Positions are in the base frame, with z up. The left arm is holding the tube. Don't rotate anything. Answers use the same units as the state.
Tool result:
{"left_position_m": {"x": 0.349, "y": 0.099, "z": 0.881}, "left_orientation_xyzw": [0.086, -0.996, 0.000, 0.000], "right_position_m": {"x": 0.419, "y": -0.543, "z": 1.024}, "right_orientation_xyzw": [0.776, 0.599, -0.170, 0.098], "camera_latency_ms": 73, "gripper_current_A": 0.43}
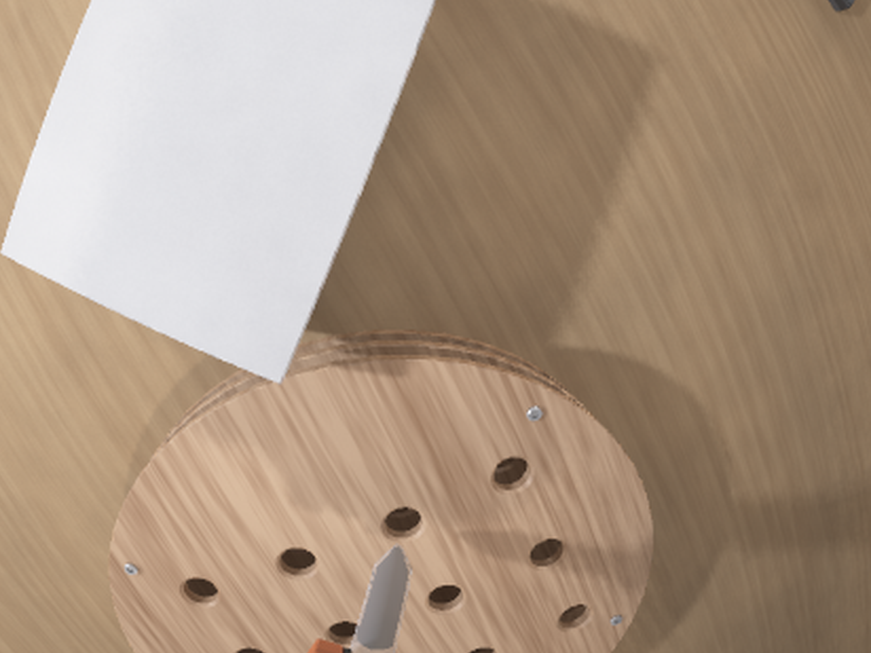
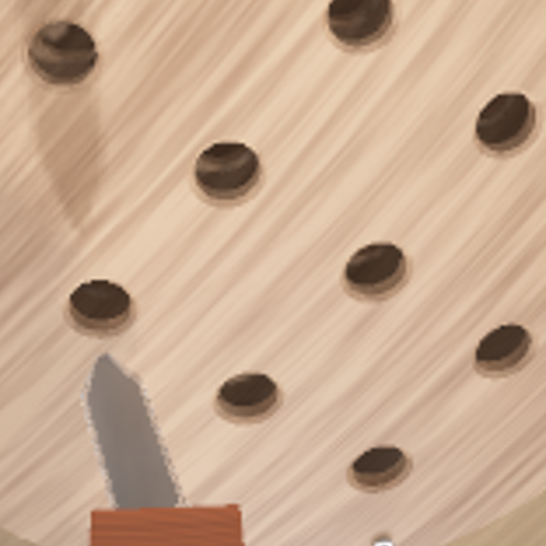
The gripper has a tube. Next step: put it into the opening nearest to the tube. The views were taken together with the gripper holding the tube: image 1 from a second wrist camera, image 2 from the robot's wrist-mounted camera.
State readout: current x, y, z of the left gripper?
{"x": 0.349, "y": 0.099, "z": 0.881}
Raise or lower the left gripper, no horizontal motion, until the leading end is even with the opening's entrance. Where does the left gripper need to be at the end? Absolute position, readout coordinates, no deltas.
{"x": 0.349, "y": 0.099, "z": 0.869}
